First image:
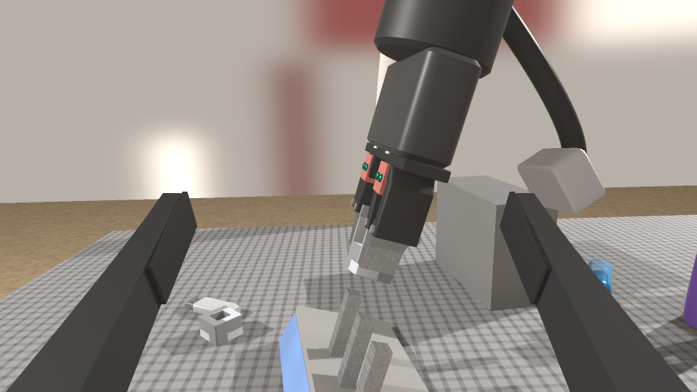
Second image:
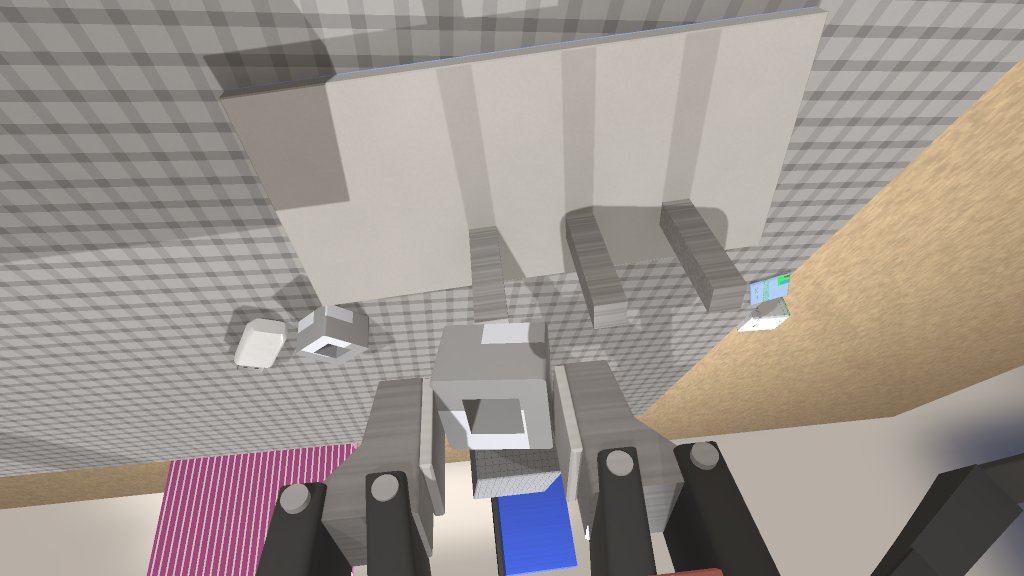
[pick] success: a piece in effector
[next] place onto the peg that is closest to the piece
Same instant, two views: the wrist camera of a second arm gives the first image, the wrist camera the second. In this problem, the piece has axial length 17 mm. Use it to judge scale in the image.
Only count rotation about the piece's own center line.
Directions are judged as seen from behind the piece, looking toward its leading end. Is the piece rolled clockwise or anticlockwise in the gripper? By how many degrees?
5° anticlockwise

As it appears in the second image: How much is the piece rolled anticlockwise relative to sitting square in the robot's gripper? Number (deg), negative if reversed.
5
